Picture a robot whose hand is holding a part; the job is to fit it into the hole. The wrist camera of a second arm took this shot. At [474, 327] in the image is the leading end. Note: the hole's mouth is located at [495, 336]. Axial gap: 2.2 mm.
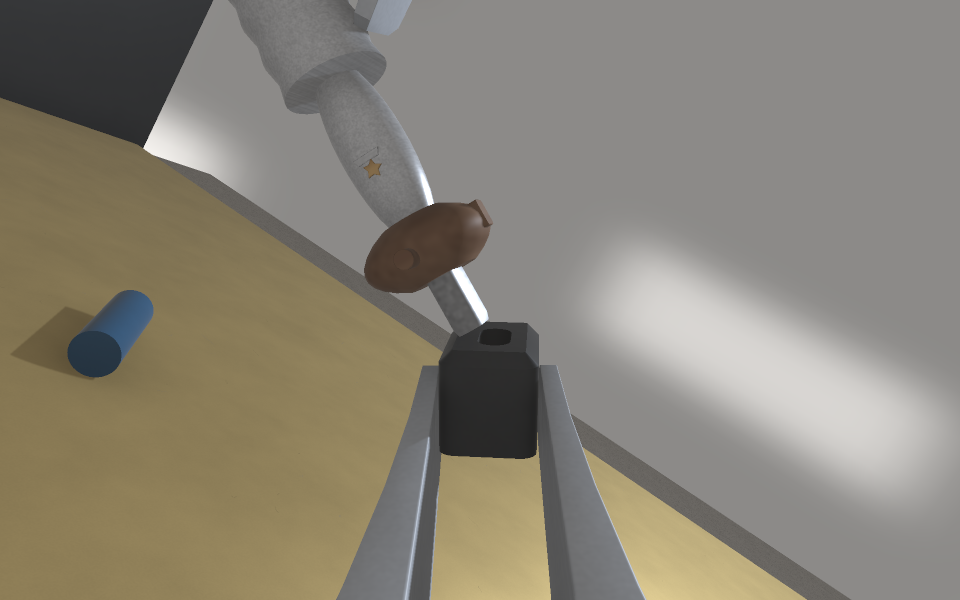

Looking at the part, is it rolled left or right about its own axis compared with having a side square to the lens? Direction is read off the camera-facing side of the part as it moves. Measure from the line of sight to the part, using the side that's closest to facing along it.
left

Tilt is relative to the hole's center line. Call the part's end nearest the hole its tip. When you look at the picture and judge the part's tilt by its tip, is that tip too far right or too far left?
The tip is too far right.

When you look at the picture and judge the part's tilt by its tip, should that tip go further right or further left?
The tip should go further left.

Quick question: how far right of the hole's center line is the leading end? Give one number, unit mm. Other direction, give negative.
-3.2

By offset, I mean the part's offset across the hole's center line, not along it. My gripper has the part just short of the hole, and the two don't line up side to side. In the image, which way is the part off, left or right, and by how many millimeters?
Left, 3.2 mm

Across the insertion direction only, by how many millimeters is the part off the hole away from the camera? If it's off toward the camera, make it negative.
-3.1 mm

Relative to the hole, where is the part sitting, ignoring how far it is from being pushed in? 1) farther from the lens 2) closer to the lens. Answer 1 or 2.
2

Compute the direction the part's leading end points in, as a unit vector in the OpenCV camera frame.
[0.49, 0.87, 0.01]

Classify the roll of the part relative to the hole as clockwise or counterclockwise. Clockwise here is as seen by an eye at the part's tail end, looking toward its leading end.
clockwise

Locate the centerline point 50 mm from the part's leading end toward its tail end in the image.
[314, 44]

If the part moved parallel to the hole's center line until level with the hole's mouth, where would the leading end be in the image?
[474, 341]

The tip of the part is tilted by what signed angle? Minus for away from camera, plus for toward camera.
+11.2°
